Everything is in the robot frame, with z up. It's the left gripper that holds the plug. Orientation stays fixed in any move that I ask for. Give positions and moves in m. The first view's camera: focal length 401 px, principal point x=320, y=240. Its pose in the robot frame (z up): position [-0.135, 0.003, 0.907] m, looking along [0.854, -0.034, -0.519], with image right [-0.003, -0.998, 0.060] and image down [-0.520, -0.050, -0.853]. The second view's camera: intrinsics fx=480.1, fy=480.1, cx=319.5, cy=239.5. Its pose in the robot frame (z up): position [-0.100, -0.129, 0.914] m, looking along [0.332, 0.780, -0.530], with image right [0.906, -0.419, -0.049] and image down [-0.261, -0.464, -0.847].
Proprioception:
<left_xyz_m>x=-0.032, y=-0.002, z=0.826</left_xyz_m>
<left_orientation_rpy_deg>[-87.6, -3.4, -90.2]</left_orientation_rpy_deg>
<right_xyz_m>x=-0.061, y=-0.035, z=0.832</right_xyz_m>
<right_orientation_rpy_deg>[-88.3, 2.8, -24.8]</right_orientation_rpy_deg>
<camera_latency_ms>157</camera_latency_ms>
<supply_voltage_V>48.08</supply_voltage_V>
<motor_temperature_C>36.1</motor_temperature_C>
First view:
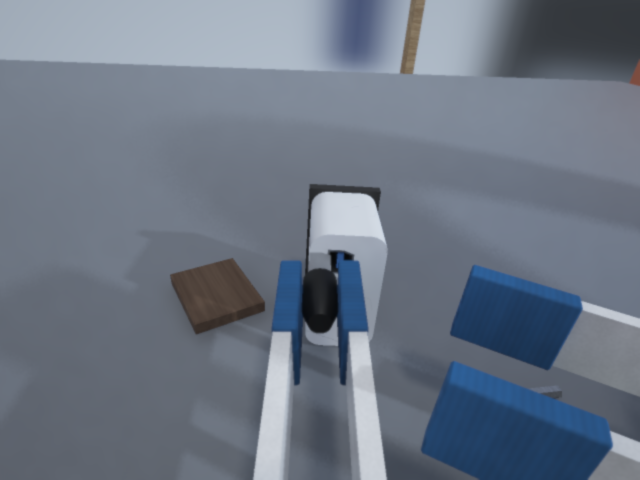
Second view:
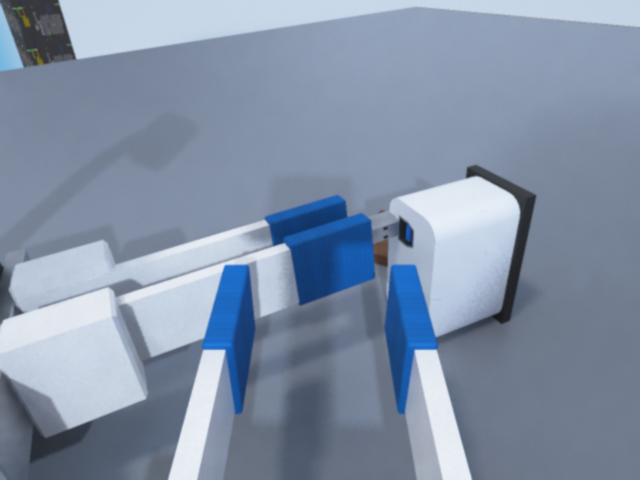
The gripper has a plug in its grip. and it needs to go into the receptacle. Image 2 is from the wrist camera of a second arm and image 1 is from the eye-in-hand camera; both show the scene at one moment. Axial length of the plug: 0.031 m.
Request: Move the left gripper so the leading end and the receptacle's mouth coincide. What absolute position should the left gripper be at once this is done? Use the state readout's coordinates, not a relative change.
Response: x=-0.032, y=-0.009, z=0.826
